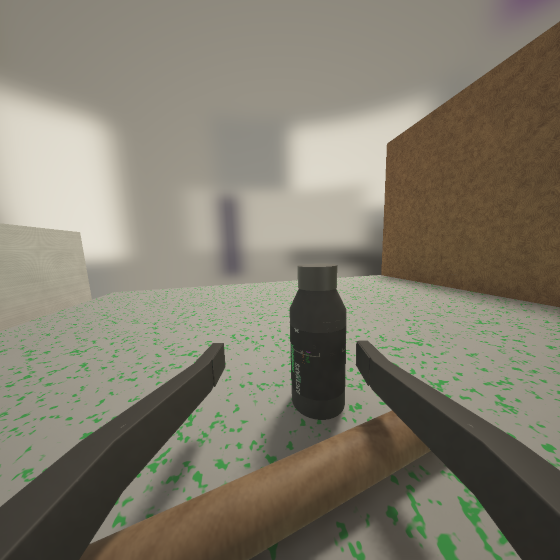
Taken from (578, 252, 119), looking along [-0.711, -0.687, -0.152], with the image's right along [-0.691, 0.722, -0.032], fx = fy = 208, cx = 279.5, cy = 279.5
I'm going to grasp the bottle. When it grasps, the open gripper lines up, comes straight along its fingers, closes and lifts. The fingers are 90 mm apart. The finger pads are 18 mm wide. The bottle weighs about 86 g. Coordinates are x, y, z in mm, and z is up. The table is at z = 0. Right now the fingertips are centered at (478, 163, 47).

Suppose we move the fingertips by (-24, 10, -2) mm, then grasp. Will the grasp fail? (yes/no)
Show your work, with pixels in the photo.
Open fingertips: (260, 349) and (383, 347)
Their height above the table: 45 mm
Way in: clear.
The fingers overlap it by 16 mm from their tips.
Width at the pads: 39 mm
Once gripped, the pads press on it about 15° from head-on.
Weight: about 86 g
Center of mass: (317, 342)
The pads can hold that.
Answer: no
